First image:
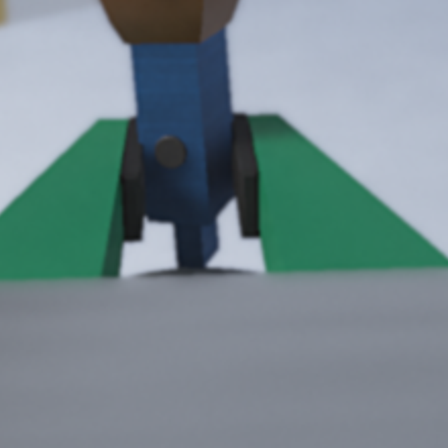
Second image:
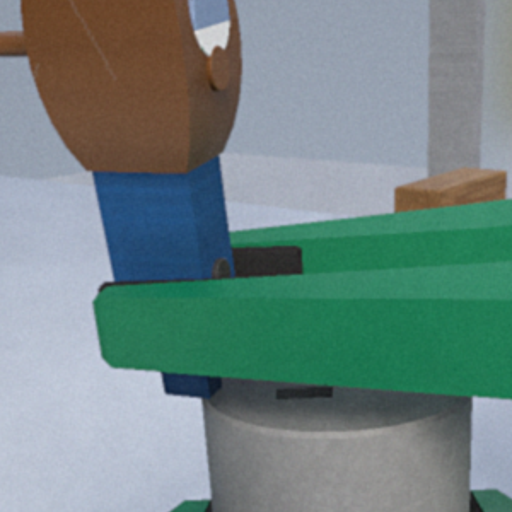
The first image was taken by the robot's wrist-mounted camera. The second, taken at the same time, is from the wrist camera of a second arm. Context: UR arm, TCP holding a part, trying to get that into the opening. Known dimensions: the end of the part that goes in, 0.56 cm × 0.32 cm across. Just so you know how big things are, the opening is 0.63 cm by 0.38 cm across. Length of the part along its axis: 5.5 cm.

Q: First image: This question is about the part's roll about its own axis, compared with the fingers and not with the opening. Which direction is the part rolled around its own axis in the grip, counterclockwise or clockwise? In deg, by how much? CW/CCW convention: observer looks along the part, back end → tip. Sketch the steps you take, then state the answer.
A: Across its tip, its midline runs from x=185, y=257 to x=212, y=259
Square in the fingers, that would run from x=184, y=259 to x=213, y=257
So it's rolled about 20° clockwise
Answer: Clockwise, 20 deg
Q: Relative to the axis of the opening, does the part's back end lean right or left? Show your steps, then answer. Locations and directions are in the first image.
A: Tip at x=198, y=258
20 mm back along its center line: x=183, y=78
If it were straight, that would be at x=209, y=79
The difference has a component of 26.1 px left
At about 9.66 px/mm, that's 26.1 / 9.66 = 2.7 mm
Its back end leans asin(2.7 / 20) = 8° that way, so its tip points right
Answer: Left
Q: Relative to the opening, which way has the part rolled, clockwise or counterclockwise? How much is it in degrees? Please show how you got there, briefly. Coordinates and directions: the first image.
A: Across its tip, its midline runs from x=185, y=257 to x=212, y=259
Matched to the opening, that would run from x=184, y=259 to x=213, y=257
So it's rolled about 20° clockwise
Answer: Clockwise, 20 deg
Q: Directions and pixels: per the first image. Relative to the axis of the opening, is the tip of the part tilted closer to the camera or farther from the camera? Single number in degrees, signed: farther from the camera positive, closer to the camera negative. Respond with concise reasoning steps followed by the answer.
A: Tip at x=198, y=258
20 mm back along its center line: x=183, y=78
If it were straight, that would be at x=209, y=79
The difference has a component of 1.3 px farther from the camera
At about 2.45 px/mm, that's 1.3 / 2.45 = 0.5 mm
Its back end leans asin(0.5 / 20) = 1° that way, so its tip points closer to the camera
Answer: -1
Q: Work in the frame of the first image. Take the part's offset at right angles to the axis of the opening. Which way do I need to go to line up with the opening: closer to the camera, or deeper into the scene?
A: Closer to the camera.
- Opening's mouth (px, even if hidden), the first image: x=193, y=313
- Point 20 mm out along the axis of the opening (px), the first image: x=205, y=116
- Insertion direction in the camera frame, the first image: [-0.05, 0.97, 0.25]
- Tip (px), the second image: x=193, y=390
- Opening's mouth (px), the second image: x=304, y=392
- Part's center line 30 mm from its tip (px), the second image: x=146, y=104
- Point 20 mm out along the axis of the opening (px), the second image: x=294, y=205
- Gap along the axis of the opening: 0.3 mm
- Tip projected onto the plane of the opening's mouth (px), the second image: x=194, y=393
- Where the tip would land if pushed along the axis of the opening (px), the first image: x=198, y=261
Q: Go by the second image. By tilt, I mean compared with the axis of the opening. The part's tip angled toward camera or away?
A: away
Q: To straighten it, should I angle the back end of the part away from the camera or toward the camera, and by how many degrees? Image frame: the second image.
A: Away from the camera, 7 degrees
